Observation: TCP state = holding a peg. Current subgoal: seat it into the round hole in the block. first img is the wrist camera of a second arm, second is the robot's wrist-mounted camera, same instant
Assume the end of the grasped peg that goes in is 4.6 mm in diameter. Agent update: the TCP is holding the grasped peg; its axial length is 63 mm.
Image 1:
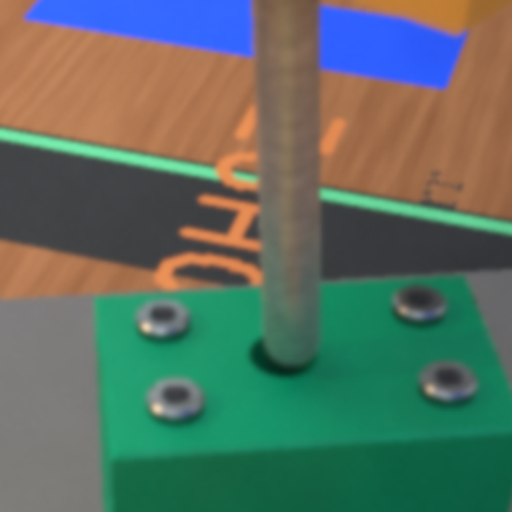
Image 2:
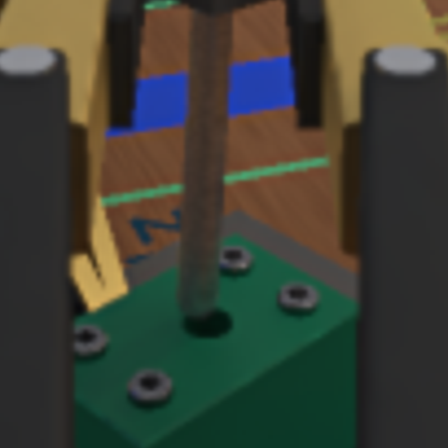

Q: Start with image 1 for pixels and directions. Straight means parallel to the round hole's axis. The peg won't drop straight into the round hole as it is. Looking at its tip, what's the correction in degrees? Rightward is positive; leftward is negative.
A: -4°

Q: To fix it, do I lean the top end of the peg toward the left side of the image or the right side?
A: Right side

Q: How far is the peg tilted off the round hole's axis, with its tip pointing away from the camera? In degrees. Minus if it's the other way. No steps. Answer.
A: 1

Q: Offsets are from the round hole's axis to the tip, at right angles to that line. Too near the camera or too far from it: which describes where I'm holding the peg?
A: Too near the camera.
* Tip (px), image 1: [292, 358]
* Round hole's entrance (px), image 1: [283, 354]
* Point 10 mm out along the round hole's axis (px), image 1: [290, 254]
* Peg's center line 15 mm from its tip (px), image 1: [289, 203]
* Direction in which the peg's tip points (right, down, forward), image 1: [0.07, 0.69, 0.72]
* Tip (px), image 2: [196, 316]
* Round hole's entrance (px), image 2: [207, 323]
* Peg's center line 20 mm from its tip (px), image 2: [205, 138]
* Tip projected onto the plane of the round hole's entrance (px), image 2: [196, 320]
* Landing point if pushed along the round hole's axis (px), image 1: [292, 363]
